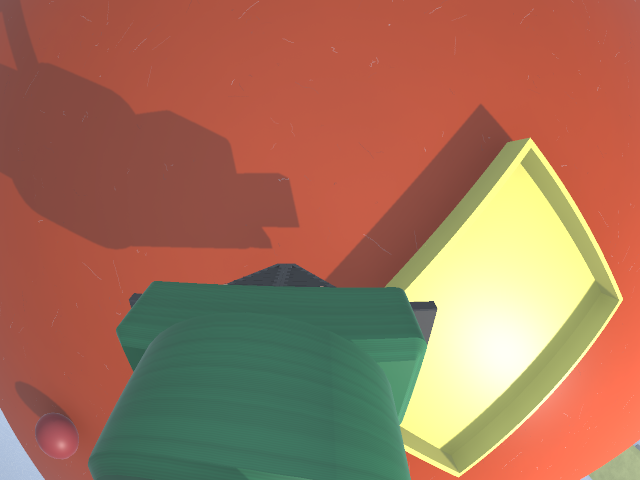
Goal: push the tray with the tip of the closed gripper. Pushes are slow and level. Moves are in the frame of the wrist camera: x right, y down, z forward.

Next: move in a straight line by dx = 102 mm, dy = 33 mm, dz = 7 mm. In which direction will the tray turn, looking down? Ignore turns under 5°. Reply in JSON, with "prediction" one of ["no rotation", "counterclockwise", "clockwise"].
{"prediction": "no rotation"}
